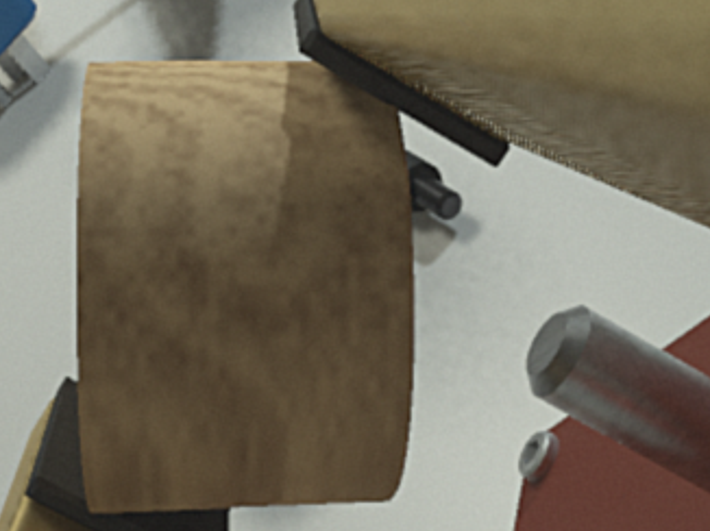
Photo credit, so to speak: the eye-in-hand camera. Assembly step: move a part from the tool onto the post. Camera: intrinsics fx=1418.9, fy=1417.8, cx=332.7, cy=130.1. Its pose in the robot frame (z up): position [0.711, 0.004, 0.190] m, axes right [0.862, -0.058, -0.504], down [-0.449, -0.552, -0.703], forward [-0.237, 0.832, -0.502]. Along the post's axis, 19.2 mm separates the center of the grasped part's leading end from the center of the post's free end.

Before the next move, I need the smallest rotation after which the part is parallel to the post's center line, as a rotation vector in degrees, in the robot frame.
[-7, 28, -10]

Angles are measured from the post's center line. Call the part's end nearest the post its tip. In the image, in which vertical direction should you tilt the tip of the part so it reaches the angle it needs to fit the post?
Down

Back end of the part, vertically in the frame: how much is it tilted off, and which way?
30°, down

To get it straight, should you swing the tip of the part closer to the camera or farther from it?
farther

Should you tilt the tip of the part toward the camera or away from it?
away

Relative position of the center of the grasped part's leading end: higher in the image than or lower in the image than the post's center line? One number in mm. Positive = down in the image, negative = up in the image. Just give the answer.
2.0

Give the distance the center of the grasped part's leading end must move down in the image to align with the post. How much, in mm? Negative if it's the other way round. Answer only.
-2.0

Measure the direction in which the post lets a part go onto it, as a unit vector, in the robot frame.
[0.47, -0.17, -0.87]

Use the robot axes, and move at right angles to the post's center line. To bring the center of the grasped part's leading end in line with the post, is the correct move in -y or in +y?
+y

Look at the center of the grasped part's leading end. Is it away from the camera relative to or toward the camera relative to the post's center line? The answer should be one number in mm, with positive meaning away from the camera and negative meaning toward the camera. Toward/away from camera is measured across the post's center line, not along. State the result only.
-12.4

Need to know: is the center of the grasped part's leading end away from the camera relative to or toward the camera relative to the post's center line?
toward

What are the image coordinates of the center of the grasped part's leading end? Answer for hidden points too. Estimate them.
(381, 277)

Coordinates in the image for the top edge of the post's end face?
(562, 312)

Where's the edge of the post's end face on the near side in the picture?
(558, 349)

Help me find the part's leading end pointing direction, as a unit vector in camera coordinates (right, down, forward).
[0.99, -0.01, 0.10]

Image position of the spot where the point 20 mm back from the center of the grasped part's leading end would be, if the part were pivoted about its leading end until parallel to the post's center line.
(151, 148)

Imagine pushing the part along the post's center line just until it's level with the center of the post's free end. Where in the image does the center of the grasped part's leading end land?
(587, 393)

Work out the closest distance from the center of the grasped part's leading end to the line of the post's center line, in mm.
12.6 mm
